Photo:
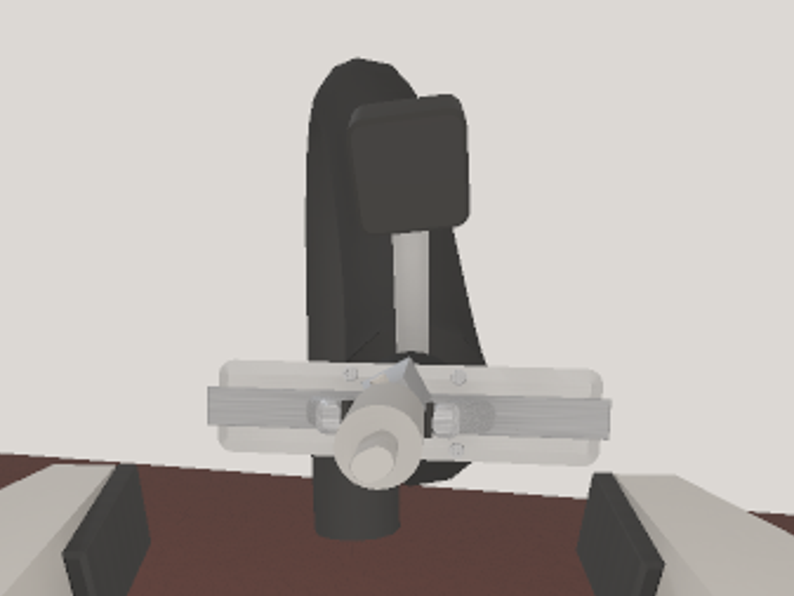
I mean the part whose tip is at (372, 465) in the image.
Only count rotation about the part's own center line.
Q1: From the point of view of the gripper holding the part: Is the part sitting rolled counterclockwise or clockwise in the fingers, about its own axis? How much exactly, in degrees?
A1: clockwise, 29°
